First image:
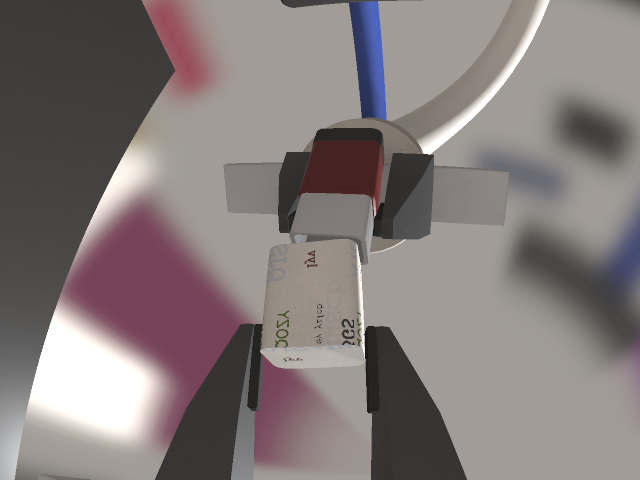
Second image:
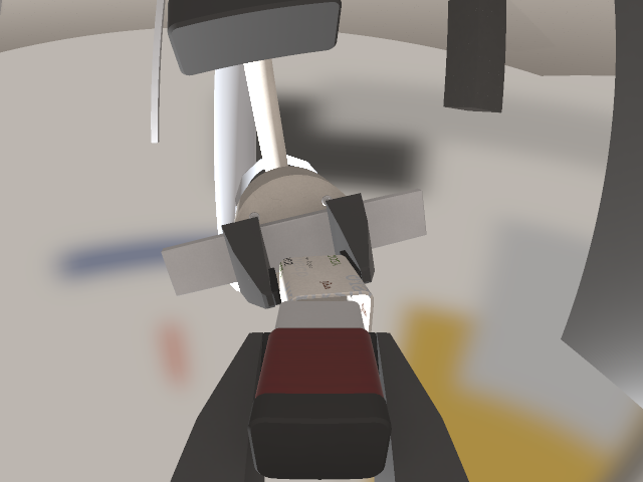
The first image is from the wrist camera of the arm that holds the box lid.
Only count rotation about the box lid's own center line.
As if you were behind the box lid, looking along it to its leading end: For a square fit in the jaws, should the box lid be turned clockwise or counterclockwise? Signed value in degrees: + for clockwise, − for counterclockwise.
11

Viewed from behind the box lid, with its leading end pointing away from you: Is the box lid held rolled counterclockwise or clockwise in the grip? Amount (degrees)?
Counterclockwise, 11 degrees

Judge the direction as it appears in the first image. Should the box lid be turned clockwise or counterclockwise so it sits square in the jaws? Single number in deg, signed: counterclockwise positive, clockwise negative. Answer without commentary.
-11

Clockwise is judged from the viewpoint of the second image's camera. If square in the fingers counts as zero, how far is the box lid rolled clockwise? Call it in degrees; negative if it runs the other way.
11
